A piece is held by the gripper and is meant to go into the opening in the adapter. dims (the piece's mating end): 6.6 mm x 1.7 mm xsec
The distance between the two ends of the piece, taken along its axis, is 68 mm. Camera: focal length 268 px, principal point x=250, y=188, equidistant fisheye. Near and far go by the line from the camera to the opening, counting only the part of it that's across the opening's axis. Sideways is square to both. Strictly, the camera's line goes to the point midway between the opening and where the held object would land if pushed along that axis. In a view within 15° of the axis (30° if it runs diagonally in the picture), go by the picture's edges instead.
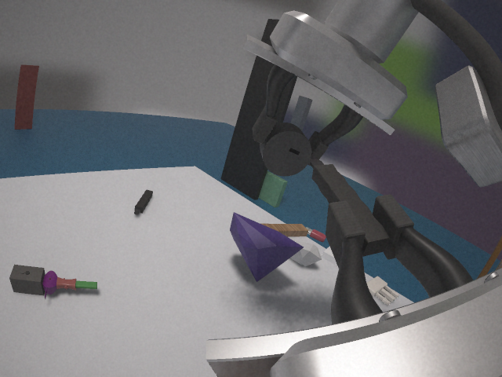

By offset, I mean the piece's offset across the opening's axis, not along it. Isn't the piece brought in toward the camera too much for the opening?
Yes
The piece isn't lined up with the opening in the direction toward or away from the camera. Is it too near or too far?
Too near
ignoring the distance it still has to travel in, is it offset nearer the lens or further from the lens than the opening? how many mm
nearer the lens, 5 mm
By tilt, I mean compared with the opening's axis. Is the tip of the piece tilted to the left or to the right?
The tip is tilted to the left.
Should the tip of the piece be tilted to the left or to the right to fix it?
The tip should be tilted to the right.
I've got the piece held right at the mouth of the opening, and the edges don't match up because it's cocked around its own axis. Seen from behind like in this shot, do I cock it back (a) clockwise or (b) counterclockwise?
a
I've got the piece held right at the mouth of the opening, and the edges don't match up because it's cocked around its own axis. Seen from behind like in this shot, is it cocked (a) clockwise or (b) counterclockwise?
b
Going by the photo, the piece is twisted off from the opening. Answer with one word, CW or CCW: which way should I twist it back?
CW
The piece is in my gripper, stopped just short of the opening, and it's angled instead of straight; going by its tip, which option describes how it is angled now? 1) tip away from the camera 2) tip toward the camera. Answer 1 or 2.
2
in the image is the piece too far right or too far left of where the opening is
too far right
